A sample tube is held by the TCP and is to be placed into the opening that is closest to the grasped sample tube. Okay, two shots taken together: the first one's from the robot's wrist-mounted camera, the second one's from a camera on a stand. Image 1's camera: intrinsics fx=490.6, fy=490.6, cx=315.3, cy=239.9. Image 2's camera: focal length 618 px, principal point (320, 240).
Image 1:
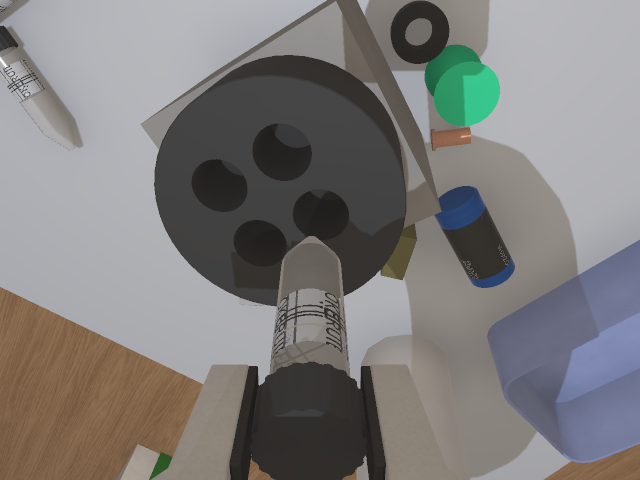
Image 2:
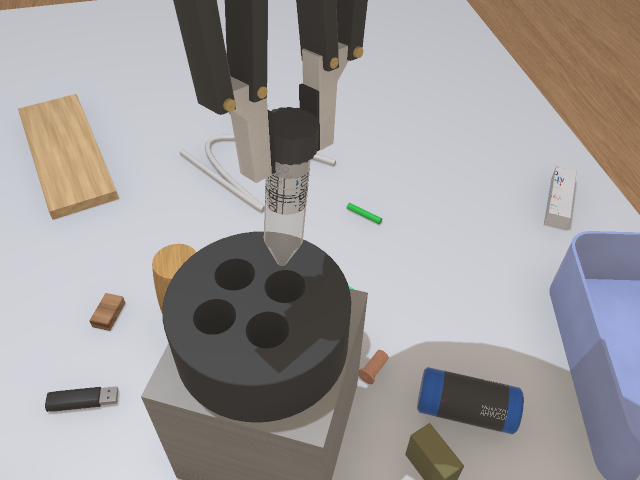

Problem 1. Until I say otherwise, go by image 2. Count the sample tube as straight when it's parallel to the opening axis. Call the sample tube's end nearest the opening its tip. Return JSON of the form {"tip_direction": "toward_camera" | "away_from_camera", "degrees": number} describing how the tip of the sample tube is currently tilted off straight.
{"tip_direction": "toward_camera", "degrees": 3.9}
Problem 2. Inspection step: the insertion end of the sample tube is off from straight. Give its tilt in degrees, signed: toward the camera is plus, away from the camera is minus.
3.9°
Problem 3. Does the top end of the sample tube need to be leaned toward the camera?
Yes
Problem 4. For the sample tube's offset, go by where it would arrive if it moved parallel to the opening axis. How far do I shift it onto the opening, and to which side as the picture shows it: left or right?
1.0 mm to the right
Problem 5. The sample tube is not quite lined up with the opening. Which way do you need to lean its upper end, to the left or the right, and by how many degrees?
To the left, 4.7°
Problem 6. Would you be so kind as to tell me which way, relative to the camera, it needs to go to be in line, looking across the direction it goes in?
Away from the camera
